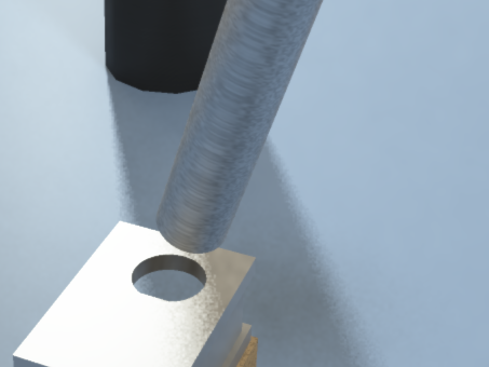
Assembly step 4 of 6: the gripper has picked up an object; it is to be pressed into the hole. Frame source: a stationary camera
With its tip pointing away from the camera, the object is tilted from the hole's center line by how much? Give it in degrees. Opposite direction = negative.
16

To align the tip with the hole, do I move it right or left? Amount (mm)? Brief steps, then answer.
Tip at x=190, y=228, hole at x=168, y=277
Gap along the axis ≈ 24.3 mm
Pushed straight in, it lands at x=188, y=298
Its miss has a component of 20.1 px right
Scale that way ≈ 3.5 px/mm
Offset = 20.1 / 3.5 = 5.7 mm
So: 5.7 mm left

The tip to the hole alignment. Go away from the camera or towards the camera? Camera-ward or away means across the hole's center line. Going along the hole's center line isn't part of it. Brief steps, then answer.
Tip at x=190, y=228, hole at x=168, y=277
Gap along the axis ≈ 24.3 mm
Pushed straight in, it lands at x=188, y=298
Its miss has a component of 20.3 px towards the camera
Scale that way ≈ 2.25 px/mm
Offset = 20.3 / 2.25 = 9.0 mm
So: Away

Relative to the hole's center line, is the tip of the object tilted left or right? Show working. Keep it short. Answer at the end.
Tip at x=190, y=228
50 mm back along its center line: x=236, y=102
If it were straight, that would be at x=194, y=65
The difference has a component of 41.7 px right
At about 4.08 px/mm, that's 41.7 / 4.08 = 10.2 mm
Its back end leans asin(10.2 / 50) = 12° that way, so its tip points left
So: Left
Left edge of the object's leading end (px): x=161, y=223
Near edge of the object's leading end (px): x=188, y=251
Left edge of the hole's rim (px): x=131, y=276
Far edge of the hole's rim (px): x=169, y=254
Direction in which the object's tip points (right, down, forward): [-0.23, 0.68, 0.69]
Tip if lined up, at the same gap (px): x=169, y=208
